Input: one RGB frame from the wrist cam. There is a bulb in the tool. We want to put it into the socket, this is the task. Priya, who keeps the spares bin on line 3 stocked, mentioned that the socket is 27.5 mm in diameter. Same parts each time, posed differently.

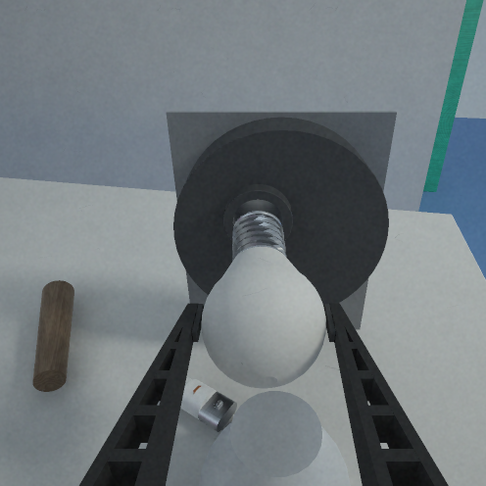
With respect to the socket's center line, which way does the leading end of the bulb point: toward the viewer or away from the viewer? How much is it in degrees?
Toward, 14°

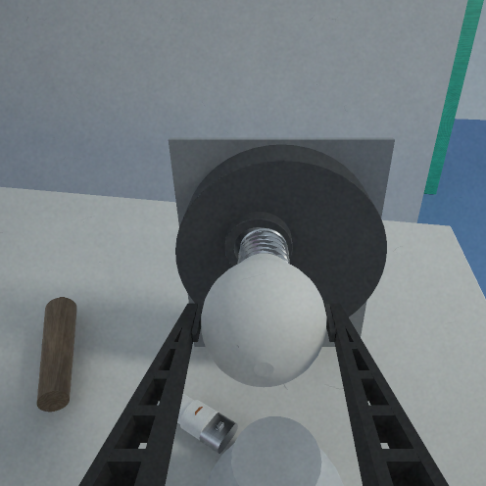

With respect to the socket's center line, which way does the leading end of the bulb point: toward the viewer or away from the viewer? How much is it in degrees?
0°

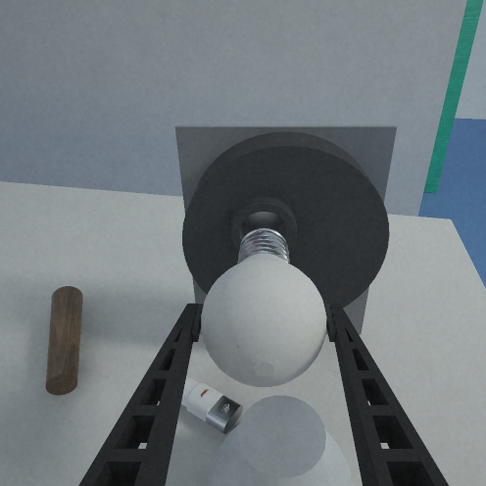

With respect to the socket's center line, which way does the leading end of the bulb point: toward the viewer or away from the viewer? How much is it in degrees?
0°

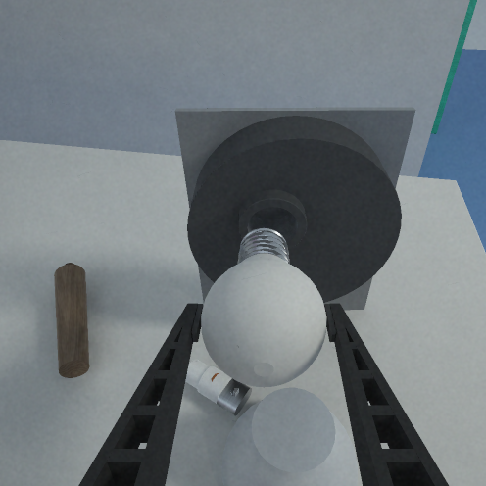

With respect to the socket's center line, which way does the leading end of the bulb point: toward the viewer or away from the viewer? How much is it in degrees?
Away, 9°

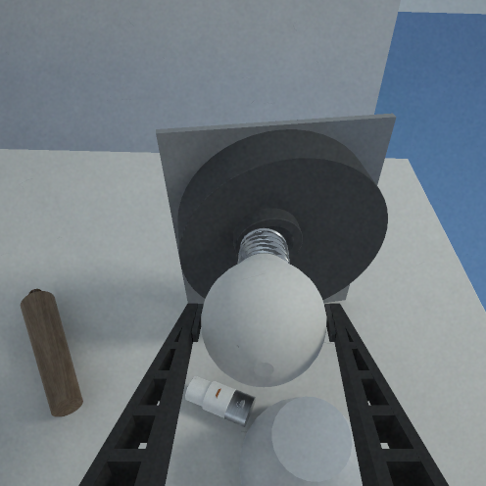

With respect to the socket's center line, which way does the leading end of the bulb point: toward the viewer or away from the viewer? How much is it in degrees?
Away, 16°

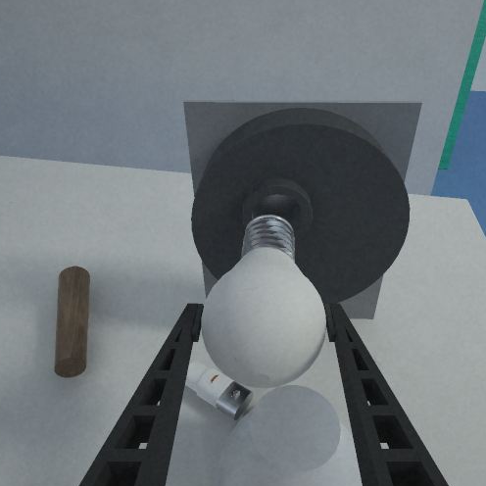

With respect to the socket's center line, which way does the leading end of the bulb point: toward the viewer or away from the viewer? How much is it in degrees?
Toward, 7°

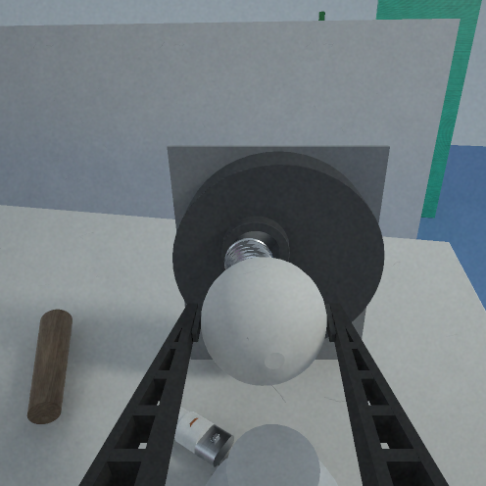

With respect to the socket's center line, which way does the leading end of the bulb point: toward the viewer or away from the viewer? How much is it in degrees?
Away, 4°

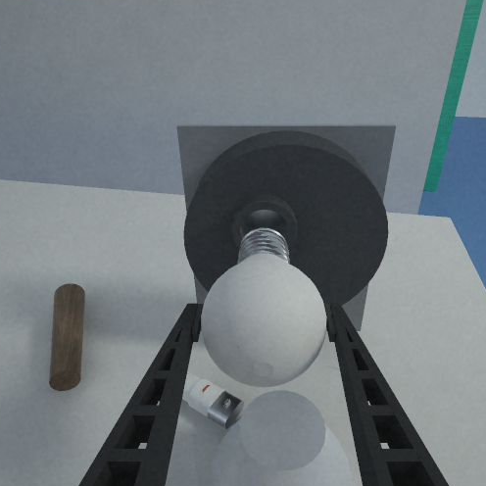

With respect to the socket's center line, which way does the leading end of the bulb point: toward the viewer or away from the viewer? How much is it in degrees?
0°
